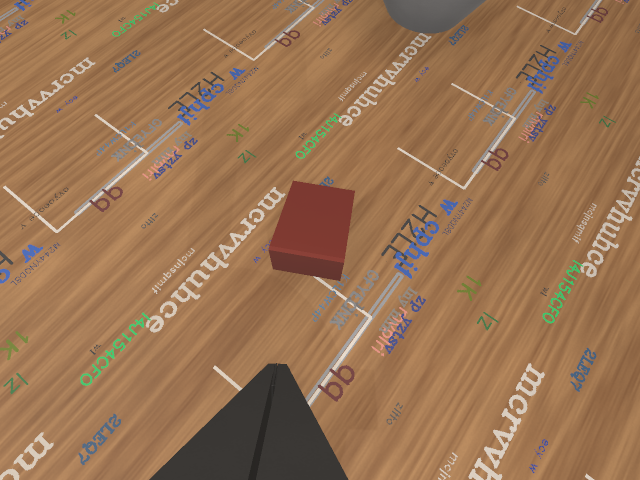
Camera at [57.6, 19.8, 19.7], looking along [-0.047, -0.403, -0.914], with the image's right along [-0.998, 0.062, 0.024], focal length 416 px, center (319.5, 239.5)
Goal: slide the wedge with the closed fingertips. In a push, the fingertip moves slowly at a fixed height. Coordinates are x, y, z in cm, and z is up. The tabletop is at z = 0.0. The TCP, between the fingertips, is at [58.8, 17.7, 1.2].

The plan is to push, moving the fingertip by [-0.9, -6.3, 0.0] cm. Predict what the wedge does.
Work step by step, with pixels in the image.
The push goes from [277, 373] to [292, 236].
In the image, it goes mostly up.
The center of mass is at [313, 234].
The push's line passes left of the center of mass.
Pushing up, left of the center of mass, turns it clockwise.
Answer: It slides, and turns clockwise by about 15° (seen from above).
